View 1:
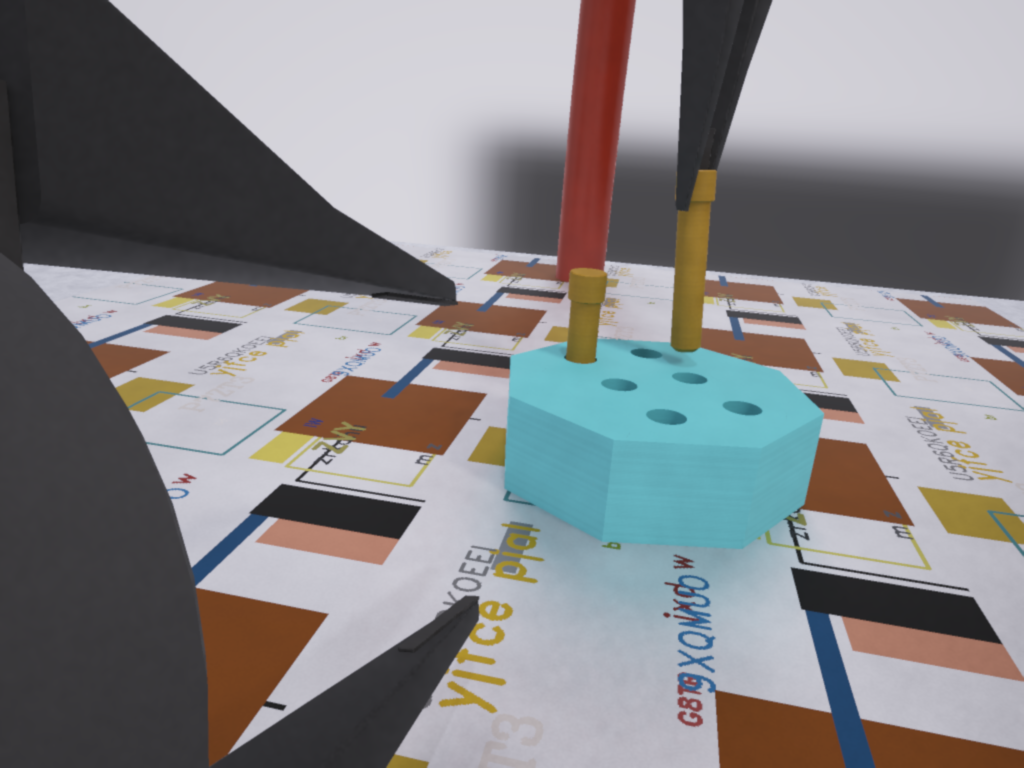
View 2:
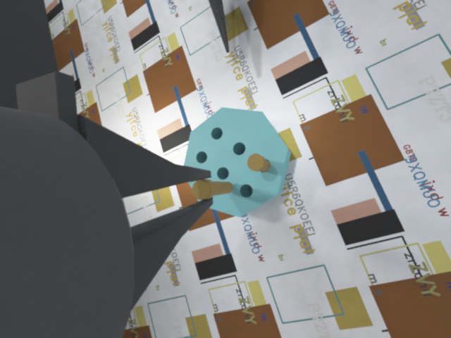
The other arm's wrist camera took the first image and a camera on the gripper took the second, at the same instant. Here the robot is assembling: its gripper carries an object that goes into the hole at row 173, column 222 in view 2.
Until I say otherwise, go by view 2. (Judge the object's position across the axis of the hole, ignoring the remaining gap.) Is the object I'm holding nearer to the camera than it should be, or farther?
It's nearer than it should be.

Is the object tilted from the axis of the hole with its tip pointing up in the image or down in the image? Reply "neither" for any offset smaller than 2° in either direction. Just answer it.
neither

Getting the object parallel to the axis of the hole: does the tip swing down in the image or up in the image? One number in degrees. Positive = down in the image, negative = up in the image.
0

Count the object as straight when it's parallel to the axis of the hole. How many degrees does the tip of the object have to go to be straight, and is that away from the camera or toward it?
5°, toward the camera

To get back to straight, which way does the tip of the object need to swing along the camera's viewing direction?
Toward the camera

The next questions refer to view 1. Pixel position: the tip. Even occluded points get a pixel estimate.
(685, 349)

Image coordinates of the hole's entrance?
(689, 378)

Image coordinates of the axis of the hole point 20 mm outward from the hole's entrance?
(696, 334)

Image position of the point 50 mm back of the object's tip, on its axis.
(692, 239)

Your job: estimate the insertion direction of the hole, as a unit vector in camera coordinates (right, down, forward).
[-0.06, 0.94, 0.35]

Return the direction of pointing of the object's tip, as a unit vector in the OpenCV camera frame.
[0.01, 0.95, 0.31]

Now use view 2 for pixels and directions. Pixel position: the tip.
(227, 187)

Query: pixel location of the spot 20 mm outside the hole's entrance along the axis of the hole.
(216, 172)

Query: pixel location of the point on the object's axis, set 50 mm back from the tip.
(213, 188)

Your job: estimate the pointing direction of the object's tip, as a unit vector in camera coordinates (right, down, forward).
[0.28, 0.07, 0.96]

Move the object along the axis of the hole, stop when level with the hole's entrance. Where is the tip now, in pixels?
(229, 187)

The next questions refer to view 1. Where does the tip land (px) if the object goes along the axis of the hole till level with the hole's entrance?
(683, 364)

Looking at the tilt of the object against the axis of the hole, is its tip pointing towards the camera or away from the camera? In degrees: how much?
towards, 1°
